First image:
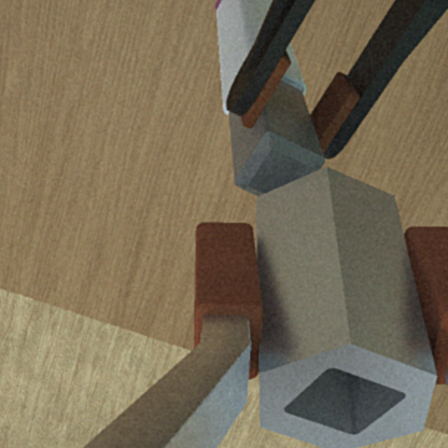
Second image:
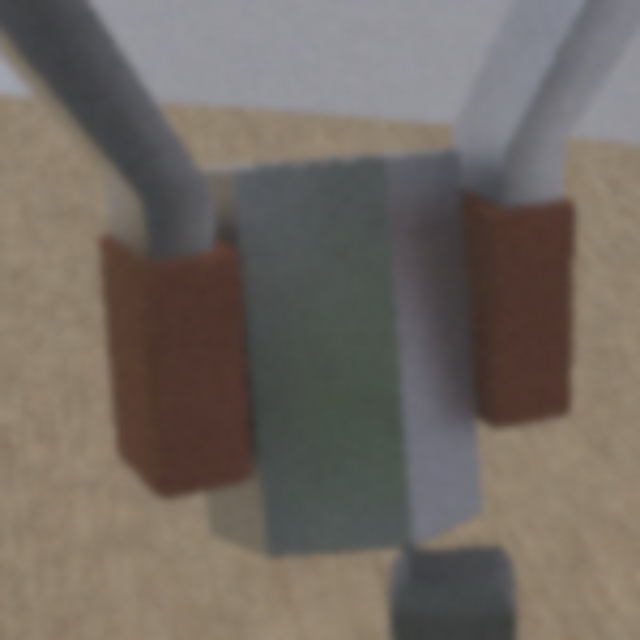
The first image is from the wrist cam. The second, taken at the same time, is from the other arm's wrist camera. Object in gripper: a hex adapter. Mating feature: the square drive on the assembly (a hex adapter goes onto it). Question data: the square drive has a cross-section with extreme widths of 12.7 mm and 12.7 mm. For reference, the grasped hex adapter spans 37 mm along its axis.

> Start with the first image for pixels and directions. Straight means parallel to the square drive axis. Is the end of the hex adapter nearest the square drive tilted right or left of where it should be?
right
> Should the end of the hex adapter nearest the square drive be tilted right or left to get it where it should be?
left
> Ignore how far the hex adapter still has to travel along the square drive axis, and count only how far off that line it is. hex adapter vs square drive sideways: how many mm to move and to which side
5.4 mm, left
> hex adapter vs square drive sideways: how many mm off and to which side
5.4 mm, right
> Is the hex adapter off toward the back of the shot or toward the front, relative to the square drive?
Toward the back
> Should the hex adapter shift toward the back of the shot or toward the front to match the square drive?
Toward the front
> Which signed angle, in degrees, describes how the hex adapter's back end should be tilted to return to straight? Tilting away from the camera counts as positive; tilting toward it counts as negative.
-11°
